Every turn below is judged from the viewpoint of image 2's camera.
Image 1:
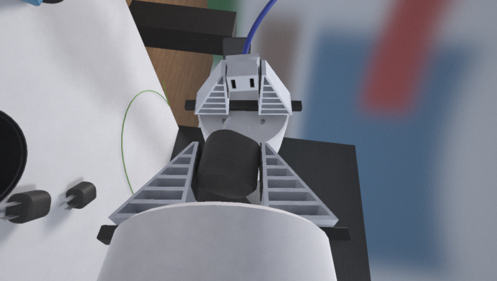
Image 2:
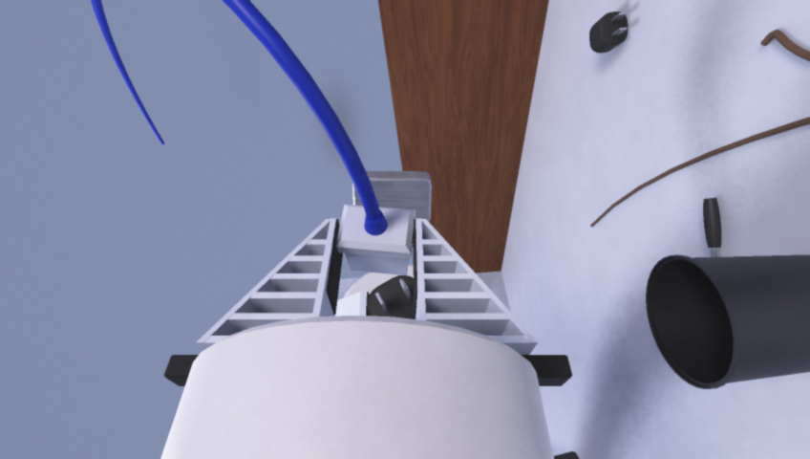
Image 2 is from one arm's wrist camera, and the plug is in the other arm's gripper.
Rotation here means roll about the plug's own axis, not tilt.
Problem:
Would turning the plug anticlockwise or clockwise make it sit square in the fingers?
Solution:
clockwise
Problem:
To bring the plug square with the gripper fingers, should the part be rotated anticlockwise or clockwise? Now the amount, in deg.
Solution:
clockwise, 29.8°
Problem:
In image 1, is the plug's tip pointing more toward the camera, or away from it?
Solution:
away
